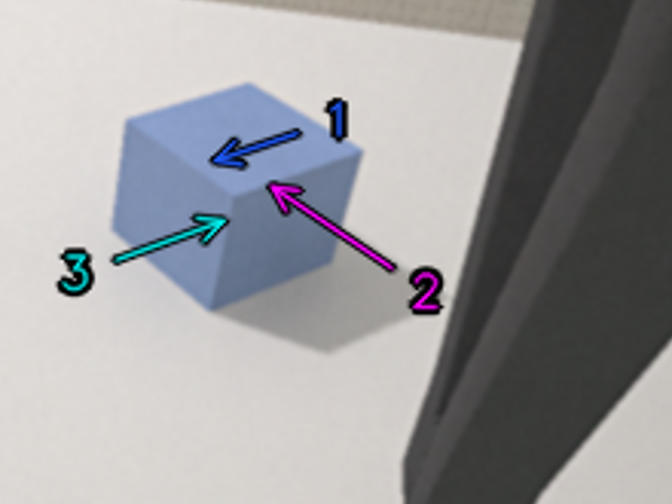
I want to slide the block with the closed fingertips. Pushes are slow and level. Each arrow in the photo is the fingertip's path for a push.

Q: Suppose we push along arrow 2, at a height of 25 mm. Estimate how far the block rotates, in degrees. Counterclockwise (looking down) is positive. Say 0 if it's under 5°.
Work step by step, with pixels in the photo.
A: The push goes from (391, 268) to (272, 187).
In the photo, it goes mostly left.
The center of mass is at (230, 192). Projected to the push's height, it's at (232, 181).
The push's line passes above the center of mass.
Pushing left, above the center of mass, turns it counterclockwise.
Answer: 29
